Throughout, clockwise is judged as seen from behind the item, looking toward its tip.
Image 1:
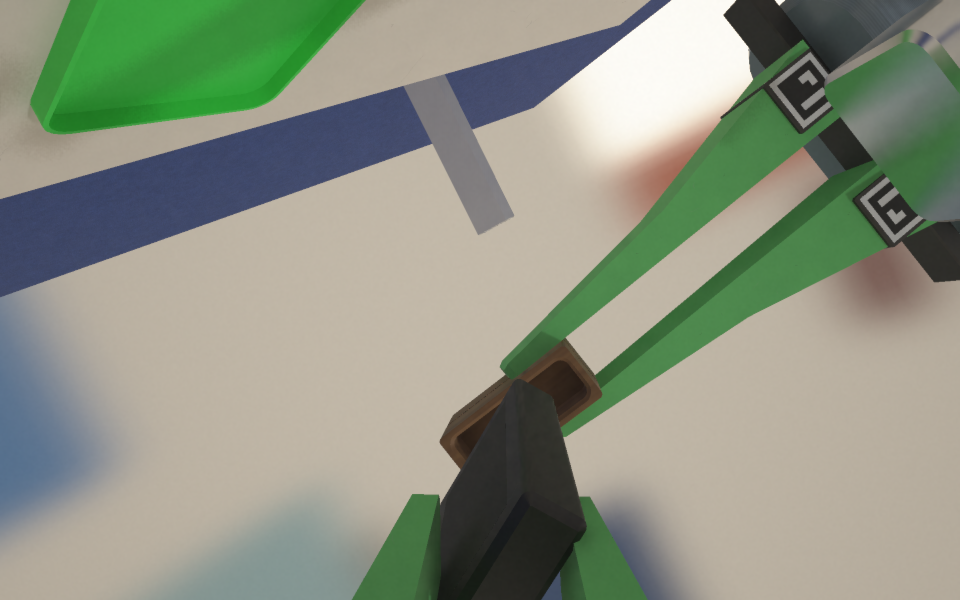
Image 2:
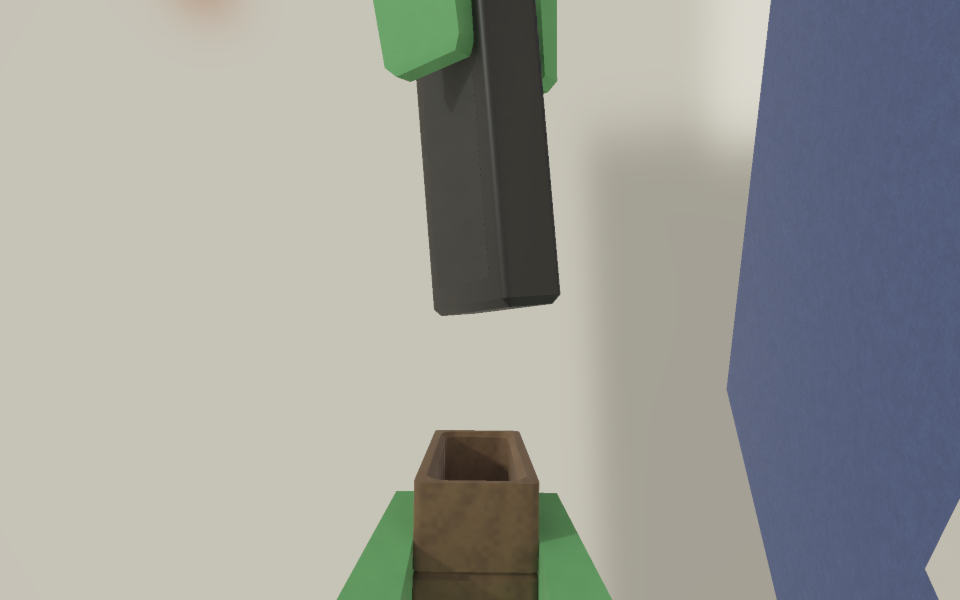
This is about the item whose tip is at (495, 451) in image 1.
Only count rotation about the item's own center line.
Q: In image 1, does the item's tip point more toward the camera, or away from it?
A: away
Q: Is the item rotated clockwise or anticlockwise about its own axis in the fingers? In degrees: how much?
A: clockwise, 30°
